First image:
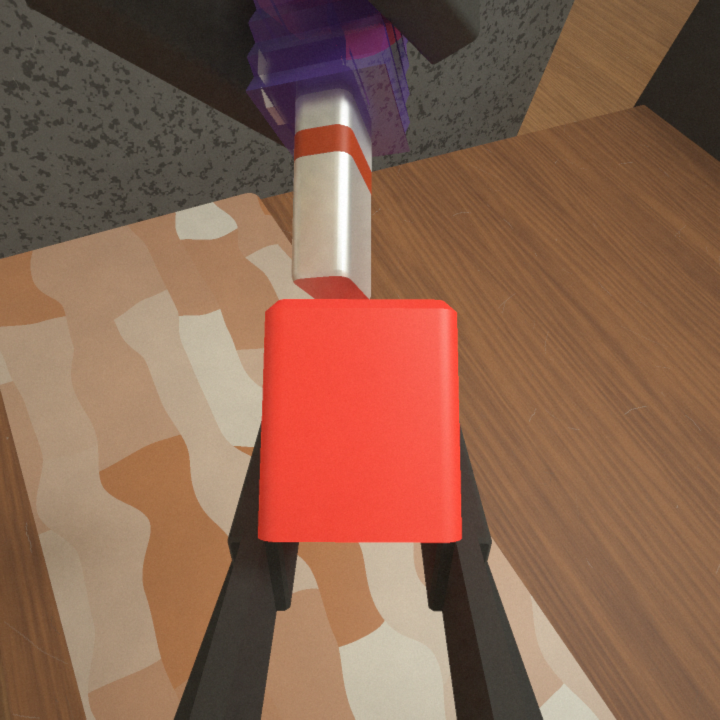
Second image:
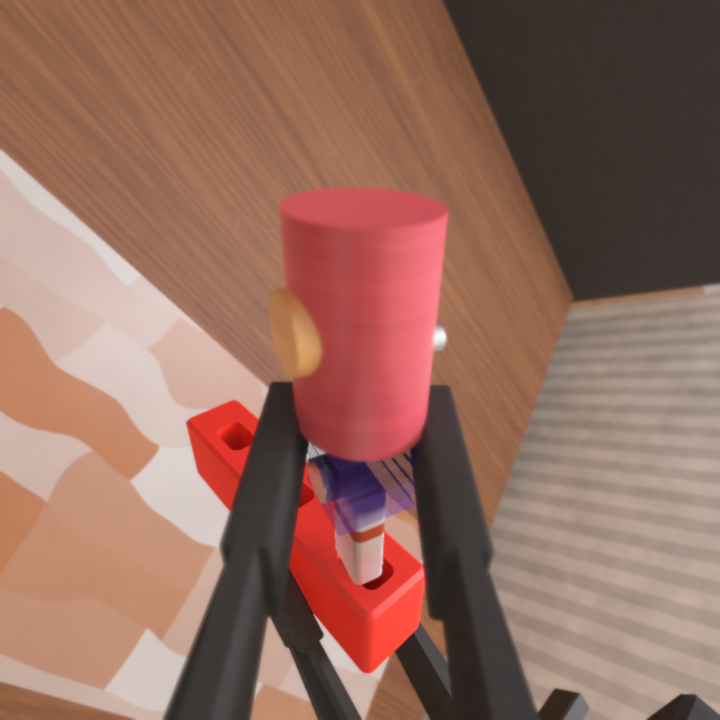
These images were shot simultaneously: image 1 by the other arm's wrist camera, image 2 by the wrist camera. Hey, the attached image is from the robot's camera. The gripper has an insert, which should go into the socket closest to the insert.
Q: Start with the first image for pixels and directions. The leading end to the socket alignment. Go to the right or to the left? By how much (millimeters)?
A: 2.5 mm right

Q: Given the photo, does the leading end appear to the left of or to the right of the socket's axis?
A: left

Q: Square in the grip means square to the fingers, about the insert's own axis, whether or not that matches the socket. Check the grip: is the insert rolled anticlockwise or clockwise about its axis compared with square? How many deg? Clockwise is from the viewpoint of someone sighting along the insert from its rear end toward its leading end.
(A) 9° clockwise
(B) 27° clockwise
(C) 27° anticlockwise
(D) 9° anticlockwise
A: C

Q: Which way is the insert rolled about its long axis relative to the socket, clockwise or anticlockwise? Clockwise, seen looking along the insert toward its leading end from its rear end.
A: clockwise

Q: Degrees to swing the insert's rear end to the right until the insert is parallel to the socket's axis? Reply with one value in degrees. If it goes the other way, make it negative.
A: 0
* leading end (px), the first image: [333, 291]
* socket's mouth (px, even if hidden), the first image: [354, 321]
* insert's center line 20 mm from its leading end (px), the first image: [335, 136]
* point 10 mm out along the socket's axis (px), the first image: [354, 241]
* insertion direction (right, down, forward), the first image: [0.00, 0.99, -0.13]
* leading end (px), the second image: [358, 560]
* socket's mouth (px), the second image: [364, 562]
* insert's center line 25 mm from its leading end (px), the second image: [359, 479]
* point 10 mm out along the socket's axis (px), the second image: [365, 534]
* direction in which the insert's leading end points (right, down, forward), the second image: [-0.01, 0.85, 0.52]
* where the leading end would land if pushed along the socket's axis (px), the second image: [358, 570]
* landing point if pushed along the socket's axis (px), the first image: [333, 320]
